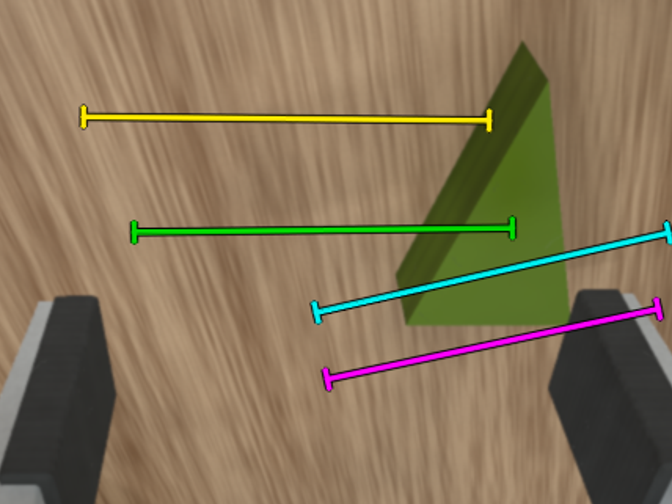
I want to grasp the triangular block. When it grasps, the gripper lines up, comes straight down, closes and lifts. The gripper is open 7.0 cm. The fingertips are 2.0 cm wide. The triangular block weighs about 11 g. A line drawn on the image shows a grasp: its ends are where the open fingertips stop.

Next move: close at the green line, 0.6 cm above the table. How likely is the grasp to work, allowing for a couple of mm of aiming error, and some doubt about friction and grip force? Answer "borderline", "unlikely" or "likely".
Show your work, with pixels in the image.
Open fingertips: [134, 232] and [512, 228]
Way in: a finger hits the triangular block at [546, 298].
Answer: unlikely
